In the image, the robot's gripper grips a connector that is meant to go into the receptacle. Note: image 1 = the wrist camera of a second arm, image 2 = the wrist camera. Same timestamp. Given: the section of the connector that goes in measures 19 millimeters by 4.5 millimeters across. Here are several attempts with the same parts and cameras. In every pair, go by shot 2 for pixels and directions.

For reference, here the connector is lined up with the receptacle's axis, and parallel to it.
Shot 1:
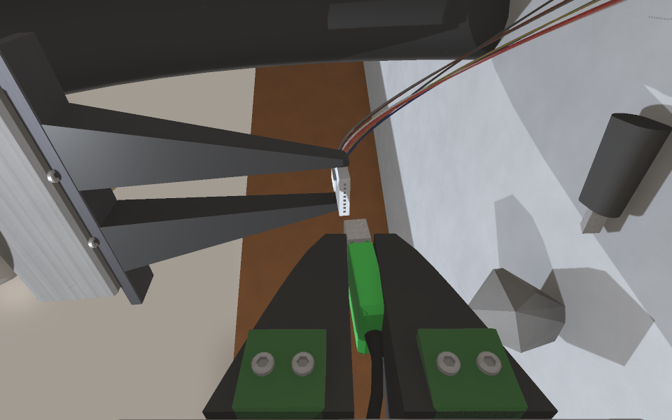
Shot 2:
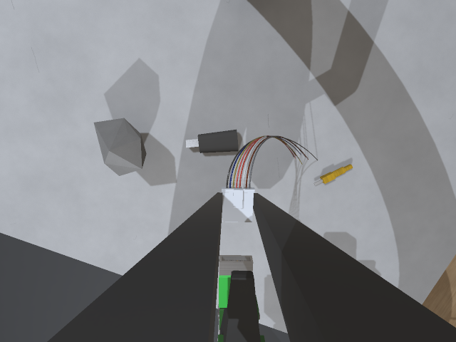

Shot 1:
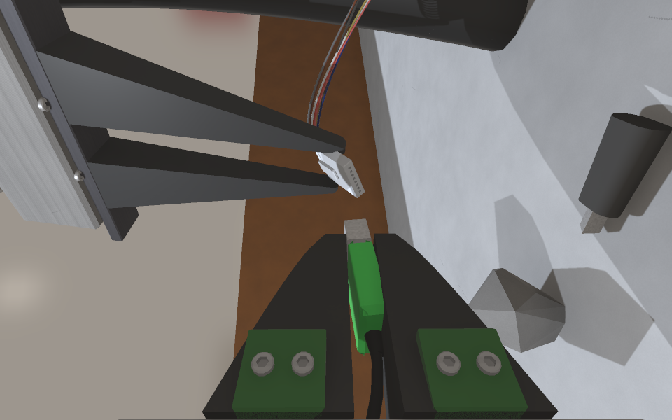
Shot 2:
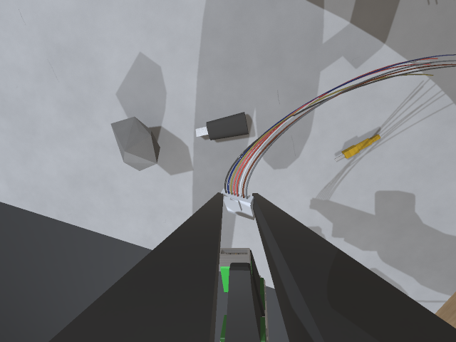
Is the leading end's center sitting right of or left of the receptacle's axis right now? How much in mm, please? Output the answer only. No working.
right, 8.6 mm
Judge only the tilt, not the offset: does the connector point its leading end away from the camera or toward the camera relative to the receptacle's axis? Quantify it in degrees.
away, 28 deg
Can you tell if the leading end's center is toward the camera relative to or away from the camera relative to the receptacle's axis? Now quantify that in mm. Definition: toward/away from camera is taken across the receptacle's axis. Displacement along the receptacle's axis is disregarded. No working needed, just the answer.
away, 3.0 mm
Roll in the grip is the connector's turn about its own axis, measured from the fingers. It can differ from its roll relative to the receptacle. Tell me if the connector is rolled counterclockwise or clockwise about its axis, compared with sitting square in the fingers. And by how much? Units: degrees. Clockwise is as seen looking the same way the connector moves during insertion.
clockwise, 25 deg
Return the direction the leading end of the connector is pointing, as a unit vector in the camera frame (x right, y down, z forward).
[0.21, 0.66, 0.72]
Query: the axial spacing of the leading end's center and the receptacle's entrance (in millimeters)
28.8 mm

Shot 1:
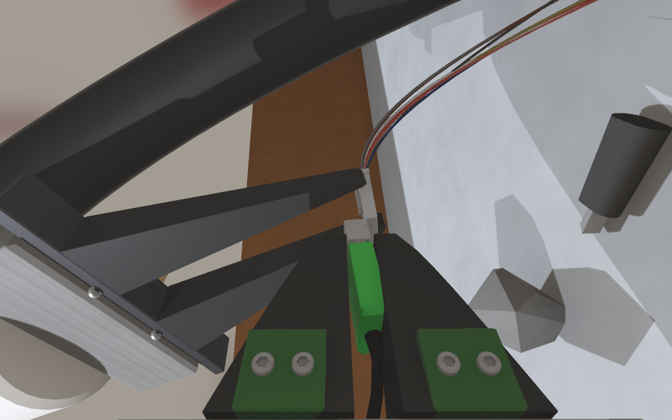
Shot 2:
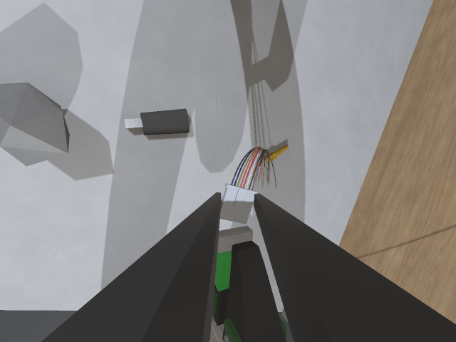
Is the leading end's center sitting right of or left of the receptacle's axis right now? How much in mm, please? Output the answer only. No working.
left, 1.7 mm
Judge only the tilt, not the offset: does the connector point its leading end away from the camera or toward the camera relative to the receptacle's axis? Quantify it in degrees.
toward, 8 deg
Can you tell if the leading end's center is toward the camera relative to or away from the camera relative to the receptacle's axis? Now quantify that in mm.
away, 7.0 mm
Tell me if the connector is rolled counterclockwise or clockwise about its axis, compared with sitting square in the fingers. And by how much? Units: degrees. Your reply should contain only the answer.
counterclockwise, 15 deg
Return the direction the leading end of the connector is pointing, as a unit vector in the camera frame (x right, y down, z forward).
[-0.29, 0.95, 0.07]
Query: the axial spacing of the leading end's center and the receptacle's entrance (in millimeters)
3.8 mm

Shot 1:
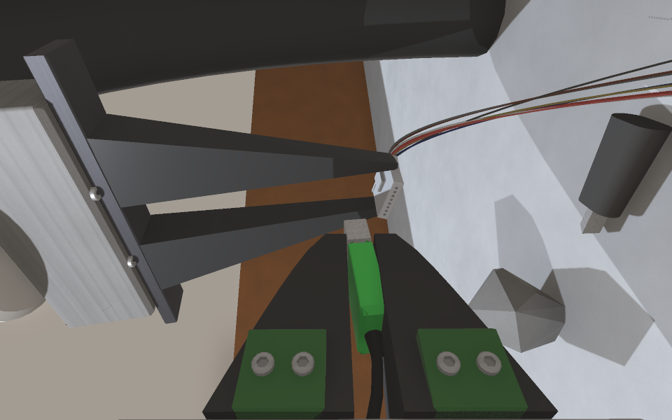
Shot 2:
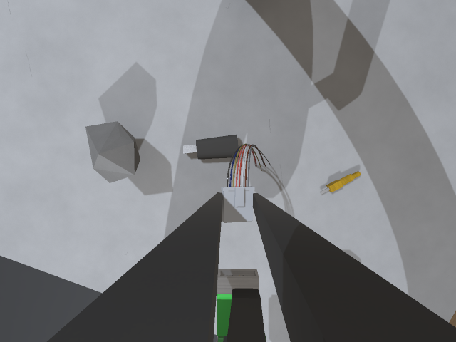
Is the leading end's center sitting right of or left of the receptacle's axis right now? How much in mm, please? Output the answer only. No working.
left, 1.0 mm
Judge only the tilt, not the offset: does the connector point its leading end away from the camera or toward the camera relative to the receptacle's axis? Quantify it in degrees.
toward, 5 deg
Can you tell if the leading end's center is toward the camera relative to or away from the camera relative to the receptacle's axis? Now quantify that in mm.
away, 18.4 mm
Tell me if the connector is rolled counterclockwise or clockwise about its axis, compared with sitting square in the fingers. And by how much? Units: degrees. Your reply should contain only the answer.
counterclockwise, 16 deg
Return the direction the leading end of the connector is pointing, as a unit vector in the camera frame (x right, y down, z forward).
[-0.01, 1.00, 0.03]
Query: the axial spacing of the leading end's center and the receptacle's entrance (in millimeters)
22.9 mm
